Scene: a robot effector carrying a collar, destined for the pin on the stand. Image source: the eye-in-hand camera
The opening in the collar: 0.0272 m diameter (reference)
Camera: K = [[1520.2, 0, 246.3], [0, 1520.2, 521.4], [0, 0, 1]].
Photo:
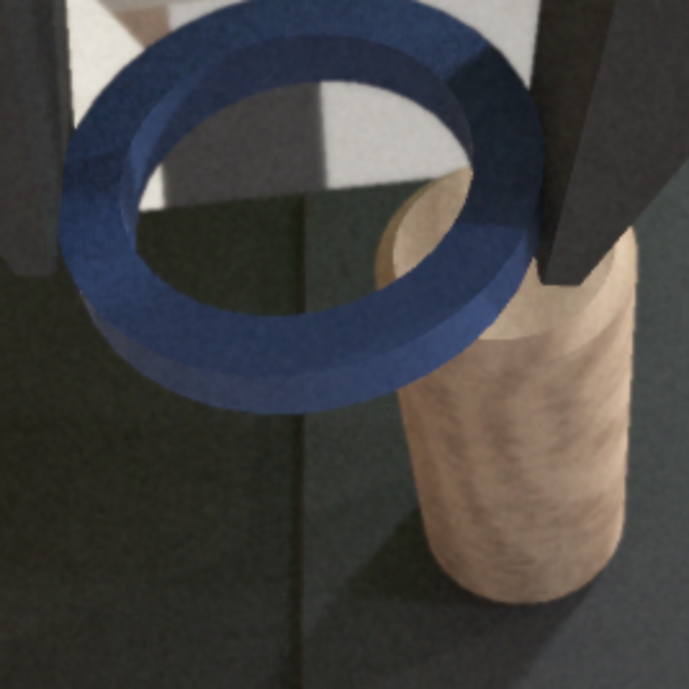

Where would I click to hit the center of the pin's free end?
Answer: (502, 247)
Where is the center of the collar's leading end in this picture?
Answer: (303, 212)
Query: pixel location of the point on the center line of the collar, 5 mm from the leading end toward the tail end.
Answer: (293, 171)
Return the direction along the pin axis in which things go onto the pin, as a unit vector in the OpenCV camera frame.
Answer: [0.19, 0.45, 0.87]
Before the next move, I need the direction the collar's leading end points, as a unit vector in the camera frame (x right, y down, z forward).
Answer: [0.18, 0.46, 0.87]
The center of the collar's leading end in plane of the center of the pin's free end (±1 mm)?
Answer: No
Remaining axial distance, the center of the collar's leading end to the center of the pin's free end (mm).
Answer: 25.8 mm
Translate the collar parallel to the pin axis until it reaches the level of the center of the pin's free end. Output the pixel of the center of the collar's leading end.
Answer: (347, 385)
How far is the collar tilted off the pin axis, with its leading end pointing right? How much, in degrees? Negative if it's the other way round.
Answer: -1
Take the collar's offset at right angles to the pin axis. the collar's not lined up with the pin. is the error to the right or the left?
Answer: to the left
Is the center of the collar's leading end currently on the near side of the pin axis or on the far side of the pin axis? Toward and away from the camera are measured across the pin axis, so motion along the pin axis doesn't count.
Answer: Near side
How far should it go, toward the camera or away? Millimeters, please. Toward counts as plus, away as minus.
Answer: -12.5 mm
